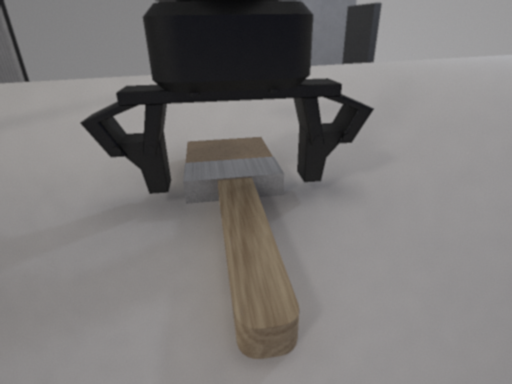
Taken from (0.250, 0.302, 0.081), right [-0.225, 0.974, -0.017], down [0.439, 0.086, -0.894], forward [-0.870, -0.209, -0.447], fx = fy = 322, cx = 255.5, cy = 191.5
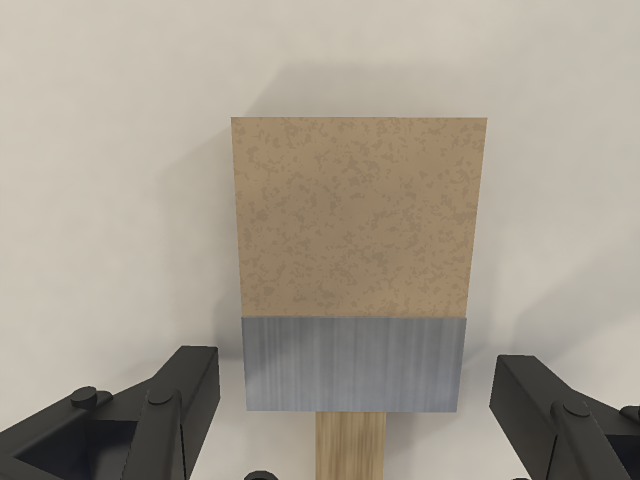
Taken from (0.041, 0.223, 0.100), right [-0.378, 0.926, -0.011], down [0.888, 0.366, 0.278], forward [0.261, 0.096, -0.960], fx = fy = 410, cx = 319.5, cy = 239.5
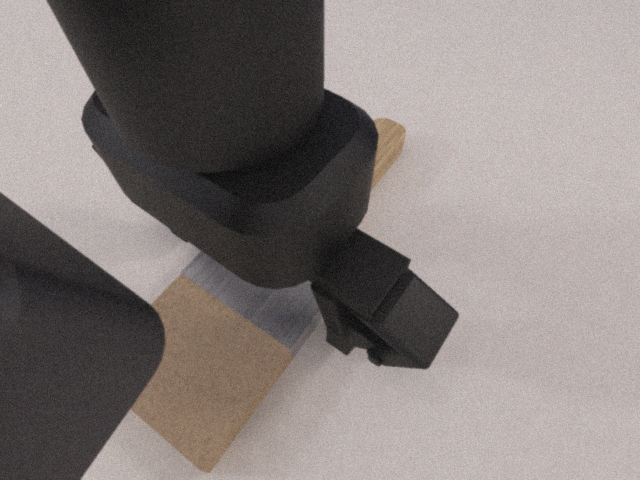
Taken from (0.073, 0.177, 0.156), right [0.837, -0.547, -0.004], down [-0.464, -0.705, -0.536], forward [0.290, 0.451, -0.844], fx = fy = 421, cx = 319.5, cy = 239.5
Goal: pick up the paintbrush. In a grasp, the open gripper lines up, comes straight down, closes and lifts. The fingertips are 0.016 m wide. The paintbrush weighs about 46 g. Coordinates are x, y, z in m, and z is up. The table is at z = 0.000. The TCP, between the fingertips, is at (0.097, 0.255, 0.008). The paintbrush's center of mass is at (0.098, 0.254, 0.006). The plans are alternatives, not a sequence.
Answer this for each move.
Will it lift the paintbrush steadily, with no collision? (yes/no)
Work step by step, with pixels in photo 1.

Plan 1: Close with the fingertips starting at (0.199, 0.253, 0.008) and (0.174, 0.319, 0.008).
Open fingertips: (124, 334) and (374, 304)
Their height above the table: 0.008 m
Way in: clear.
The fingers overlap it by 0.004 m from their tips.
Width at the pads: 0.017 m
Once gripped, the pads press on it head-on.
Weight: about 46 g
Center of mass: (234, 184), 0.094 m horizontally from the middle of where it's gripped
The pads can hold that.
Answer: yes

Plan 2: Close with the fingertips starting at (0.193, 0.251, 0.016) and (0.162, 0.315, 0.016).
Open fingertips: (125, 298) and (360, 256)
Their height above the table: 0.016 m
Way in: clear.
Between the pads: nothing. They close 0.004 m short of it.
Answer: no
